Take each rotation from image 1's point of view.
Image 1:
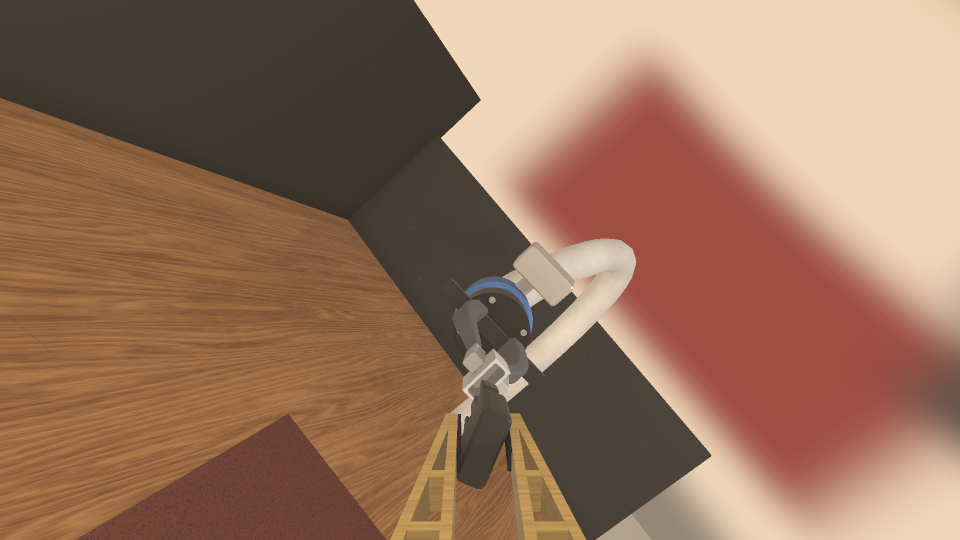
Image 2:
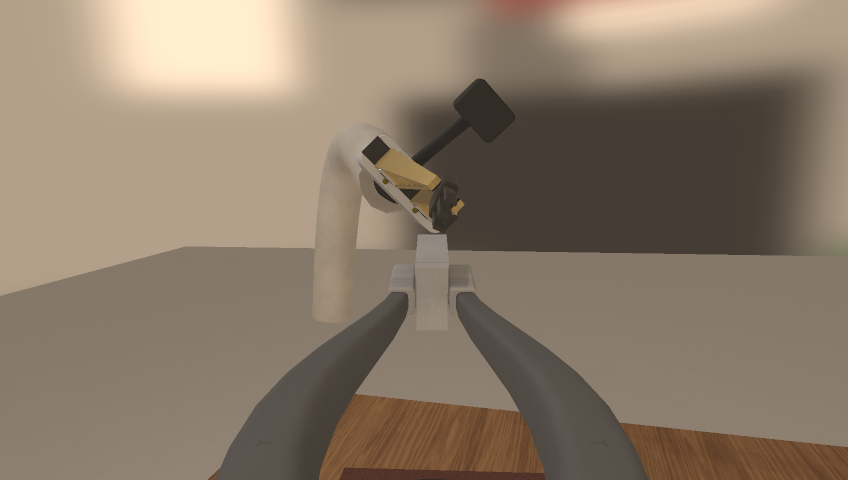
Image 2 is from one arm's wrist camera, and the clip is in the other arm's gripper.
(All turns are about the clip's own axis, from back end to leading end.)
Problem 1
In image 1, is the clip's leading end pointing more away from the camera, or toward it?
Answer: away
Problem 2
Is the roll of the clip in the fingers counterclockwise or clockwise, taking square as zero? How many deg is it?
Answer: clockwise, 23 deg
